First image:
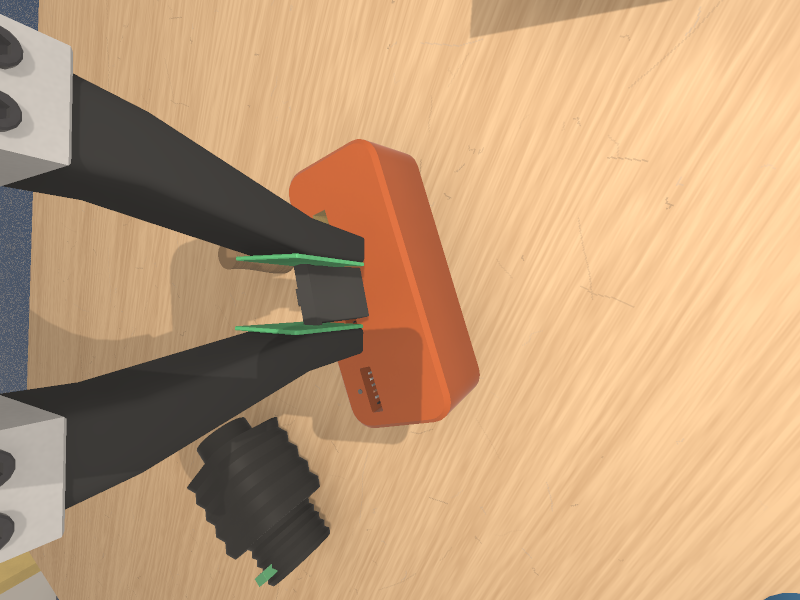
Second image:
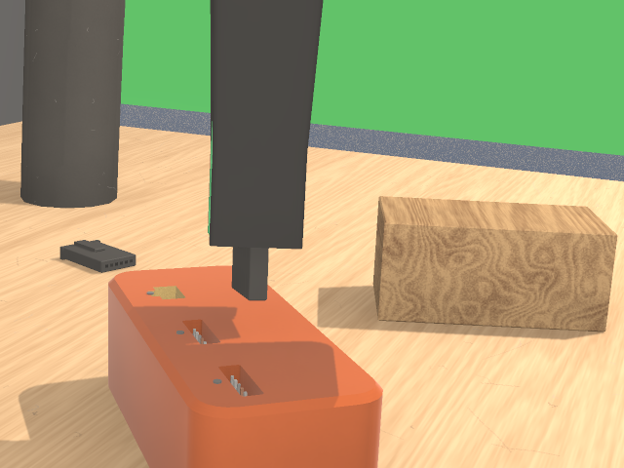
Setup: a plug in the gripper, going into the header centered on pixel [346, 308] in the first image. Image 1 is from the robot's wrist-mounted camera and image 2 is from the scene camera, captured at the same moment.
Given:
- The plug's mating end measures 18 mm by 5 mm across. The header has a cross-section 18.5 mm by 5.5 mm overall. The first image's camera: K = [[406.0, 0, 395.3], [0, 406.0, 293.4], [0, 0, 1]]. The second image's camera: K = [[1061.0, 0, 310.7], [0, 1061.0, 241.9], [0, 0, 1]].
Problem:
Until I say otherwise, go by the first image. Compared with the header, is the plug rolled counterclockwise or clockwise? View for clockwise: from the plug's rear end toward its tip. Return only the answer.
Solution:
clockwise

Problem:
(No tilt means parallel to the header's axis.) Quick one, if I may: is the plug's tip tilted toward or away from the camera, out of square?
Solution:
Away

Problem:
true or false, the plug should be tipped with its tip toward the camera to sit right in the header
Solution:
true

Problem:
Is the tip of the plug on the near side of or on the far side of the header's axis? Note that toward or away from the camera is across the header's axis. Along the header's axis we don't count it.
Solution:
near side

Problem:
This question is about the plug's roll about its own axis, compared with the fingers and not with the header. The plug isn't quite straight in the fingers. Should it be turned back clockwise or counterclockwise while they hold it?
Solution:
It should be turned back clockwise, 13 degrees.

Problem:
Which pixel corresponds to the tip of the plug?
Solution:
(359, 293)

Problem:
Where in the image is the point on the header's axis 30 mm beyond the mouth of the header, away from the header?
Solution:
(292, 323)

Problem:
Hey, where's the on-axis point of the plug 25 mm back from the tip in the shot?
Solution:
(313, 294)

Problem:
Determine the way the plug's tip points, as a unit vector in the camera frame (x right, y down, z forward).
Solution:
[0.50, -0.02, 0.87]

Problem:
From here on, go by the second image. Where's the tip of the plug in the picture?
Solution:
(248, 294)

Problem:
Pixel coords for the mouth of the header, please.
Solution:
(201, 331)

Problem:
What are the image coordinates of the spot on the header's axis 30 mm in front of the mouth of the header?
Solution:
(203, 218)

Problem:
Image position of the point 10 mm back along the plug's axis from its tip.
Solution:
(250, 256)

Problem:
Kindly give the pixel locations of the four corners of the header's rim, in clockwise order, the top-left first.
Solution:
(181, 320), (201, 319), (221, 342), (200, 344)

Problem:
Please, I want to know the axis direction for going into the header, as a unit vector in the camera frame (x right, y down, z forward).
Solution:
[-0.05, 0.97, 0.25]

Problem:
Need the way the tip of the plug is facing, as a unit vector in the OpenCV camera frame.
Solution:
[-0.04, 0.99, 0.14]

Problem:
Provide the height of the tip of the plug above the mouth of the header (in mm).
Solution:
8.0 mm

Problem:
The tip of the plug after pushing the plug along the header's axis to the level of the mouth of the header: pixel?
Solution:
(247, 322)

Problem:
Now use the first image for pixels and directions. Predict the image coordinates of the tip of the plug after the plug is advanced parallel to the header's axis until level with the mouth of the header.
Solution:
(371, 290)

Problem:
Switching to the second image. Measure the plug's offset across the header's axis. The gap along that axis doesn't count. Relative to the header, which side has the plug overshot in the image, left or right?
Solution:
Right

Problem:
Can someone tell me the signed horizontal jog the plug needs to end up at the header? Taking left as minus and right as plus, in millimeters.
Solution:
-12.2 mm
